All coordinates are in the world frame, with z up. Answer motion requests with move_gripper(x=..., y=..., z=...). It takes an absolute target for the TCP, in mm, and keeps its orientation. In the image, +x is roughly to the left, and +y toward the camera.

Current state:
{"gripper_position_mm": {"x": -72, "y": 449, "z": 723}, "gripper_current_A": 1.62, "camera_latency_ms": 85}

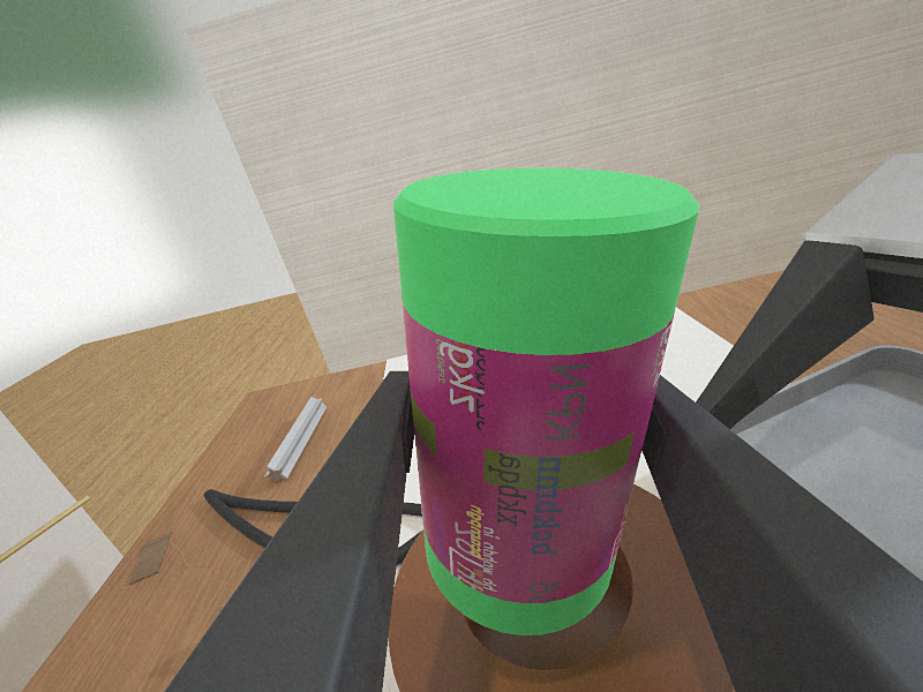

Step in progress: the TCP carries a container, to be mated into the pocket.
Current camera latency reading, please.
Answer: 85 ms
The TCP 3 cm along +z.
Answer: move_gripper(x=-72, y=449, z=753)
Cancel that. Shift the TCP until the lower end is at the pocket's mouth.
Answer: move_gripper(x=-78, y=441, z=693)
